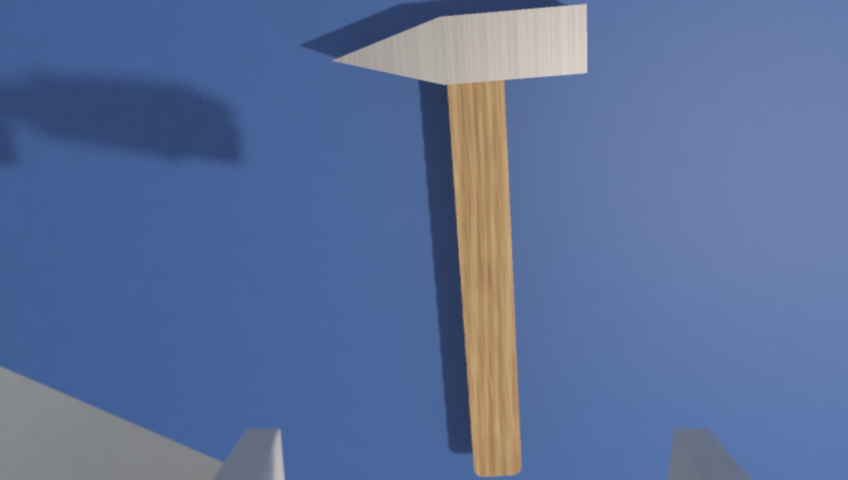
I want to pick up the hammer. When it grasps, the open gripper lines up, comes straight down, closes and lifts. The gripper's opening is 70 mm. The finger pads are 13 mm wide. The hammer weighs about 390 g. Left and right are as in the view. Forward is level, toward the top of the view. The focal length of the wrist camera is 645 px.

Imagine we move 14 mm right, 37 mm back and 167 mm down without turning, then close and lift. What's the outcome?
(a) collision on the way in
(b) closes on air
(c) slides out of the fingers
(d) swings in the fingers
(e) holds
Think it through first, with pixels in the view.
Open fingertips: (402, 300) and (560, 300)
Their height above the table: 8 mm
Way in: clear.
The fingers overlap it by 10 mm from their tips.
Width at the pads: 22 mm
Once gripped, the pads press on it head-on.
Weight: about 390 g
Center of mass: (481, 77), 96 mm horizontally from the middle of where it's gripped
That's more twist than the pads can resist.
Answer: d

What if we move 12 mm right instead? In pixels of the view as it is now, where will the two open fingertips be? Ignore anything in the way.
(348, 459) and (737, 459)

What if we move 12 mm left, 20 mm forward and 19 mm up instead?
(162, 420) and (649, 420)

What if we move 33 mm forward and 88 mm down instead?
(341, 180) and (578, 179)

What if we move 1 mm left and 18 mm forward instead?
(271, 369) and (677, 369)

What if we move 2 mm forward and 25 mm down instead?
(307, 378) and (630, 378)

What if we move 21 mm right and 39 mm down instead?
(406, 360) and (701, 359)
